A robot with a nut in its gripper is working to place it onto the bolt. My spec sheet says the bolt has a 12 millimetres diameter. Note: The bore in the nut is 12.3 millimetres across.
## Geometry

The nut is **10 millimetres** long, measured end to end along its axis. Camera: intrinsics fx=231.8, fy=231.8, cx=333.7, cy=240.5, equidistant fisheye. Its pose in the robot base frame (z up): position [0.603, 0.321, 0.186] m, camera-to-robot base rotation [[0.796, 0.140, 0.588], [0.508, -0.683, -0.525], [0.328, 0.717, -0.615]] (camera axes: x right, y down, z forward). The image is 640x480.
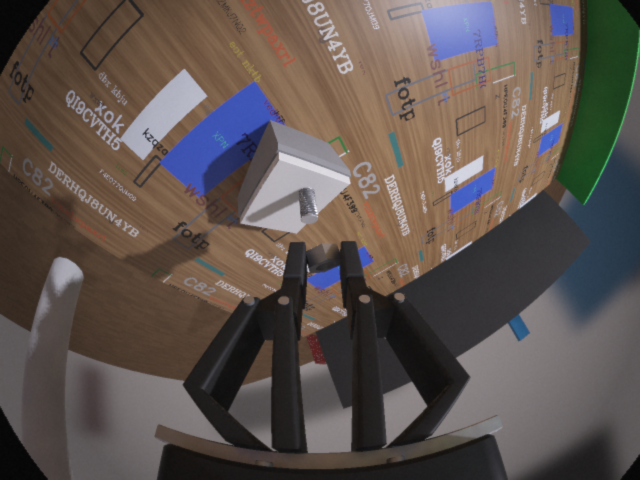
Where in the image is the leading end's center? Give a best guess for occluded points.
(320, 251)
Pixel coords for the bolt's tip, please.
(309, 219)
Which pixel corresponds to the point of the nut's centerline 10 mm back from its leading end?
(325, 266)
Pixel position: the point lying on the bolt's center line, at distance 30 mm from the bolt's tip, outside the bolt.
(314, 262)
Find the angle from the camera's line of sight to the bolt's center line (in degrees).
59 degrees
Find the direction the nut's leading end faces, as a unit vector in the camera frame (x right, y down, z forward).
[-0.32, -0.86, 0.40]
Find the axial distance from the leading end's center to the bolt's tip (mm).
24.1 mm
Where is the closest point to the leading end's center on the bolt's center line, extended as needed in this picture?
(313, 253)
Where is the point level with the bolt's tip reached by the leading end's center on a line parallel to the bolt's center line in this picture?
(316, 217)
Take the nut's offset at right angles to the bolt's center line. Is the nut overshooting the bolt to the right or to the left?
right
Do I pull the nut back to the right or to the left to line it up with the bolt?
left
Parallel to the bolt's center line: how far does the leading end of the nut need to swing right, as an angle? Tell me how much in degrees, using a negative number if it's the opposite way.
10
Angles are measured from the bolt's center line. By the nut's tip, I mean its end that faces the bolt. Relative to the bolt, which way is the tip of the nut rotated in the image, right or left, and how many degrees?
Left, 10 degrees
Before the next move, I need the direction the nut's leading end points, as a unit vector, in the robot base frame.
[-0.14, 0.22, -0.97]
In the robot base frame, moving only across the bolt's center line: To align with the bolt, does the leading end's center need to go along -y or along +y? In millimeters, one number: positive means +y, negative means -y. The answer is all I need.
-4.1
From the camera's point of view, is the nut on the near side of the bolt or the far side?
The near side.
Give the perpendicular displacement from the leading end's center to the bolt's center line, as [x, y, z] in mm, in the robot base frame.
[-2.4, -4.1, -1.4]
